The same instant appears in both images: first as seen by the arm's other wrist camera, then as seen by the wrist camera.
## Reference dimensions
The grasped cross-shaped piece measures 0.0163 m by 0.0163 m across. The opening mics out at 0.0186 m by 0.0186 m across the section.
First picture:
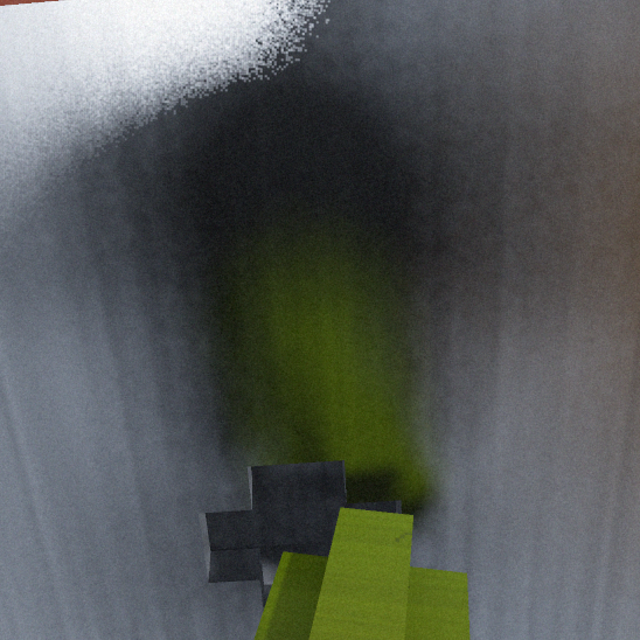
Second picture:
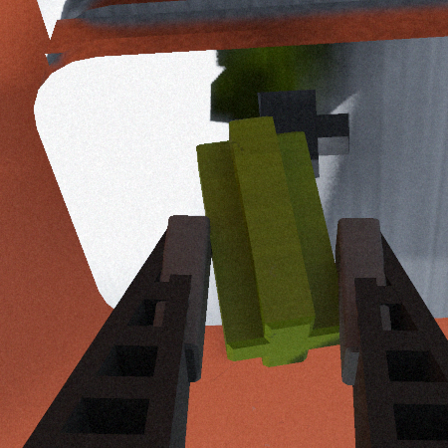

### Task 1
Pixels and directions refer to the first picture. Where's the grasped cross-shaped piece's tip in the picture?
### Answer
[372, 589]

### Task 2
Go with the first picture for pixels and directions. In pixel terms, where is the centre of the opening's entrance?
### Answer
[302, 542]

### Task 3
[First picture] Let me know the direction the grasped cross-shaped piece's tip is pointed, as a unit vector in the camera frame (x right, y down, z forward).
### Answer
[0.19, -0.25, 0.95]

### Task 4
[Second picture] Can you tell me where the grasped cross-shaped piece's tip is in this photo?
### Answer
[249, 146]

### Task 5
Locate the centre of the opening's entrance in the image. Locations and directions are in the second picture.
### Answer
[289, 137]

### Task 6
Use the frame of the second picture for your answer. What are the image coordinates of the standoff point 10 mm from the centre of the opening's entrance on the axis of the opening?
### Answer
[290, 182]

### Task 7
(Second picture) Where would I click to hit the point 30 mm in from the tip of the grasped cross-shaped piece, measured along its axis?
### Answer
[285, 331]

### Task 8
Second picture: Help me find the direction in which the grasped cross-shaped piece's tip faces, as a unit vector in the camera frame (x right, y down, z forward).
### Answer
[-0.17, -0.86, 0.48]

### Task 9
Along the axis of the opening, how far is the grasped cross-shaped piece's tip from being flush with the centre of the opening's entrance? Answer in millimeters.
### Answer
4.2 mm

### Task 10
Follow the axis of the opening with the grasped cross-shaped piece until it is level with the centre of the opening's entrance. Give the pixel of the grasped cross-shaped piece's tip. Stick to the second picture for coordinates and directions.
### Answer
[250, 128]

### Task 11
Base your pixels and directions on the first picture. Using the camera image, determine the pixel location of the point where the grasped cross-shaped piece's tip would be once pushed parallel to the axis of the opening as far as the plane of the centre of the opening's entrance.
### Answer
[367, 557]

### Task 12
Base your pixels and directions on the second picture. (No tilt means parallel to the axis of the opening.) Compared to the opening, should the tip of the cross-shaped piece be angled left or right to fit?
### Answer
Right.

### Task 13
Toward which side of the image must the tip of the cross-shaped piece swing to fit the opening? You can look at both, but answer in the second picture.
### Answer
Right

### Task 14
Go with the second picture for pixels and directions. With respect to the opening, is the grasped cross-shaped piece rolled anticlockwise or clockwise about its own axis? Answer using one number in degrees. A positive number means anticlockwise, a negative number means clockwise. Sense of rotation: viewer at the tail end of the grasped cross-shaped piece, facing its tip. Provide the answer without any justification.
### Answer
-5

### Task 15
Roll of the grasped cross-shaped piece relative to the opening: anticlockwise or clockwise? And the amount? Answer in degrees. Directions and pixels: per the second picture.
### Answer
Clockwise, 5°

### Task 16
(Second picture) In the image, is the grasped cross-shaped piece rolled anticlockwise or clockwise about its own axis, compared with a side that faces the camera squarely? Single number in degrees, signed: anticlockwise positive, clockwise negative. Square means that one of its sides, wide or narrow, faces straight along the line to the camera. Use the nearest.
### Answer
-6

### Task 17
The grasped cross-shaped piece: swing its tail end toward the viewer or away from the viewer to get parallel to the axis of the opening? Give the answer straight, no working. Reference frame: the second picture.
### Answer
Toward

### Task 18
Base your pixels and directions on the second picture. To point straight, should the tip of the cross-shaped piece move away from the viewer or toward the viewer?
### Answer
away

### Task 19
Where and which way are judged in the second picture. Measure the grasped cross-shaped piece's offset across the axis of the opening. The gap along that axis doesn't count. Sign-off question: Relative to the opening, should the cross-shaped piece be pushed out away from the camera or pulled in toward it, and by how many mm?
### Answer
Out away from the camera, 1.7 mm

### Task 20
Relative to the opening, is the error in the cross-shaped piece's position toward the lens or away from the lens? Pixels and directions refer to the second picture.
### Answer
Toward the lens

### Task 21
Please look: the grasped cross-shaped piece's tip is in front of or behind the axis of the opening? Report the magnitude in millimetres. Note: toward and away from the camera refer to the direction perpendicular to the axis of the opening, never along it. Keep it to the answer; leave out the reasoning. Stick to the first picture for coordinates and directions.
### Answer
Behind, 2.4 mm

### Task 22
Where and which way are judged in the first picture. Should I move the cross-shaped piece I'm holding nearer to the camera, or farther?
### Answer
I should move it nearer.

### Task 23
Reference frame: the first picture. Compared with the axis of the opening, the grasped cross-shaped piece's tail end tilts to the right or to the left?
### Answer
Left

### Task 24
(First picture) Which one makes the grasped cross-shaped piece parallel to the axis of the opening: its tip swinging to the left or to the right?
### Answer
Left
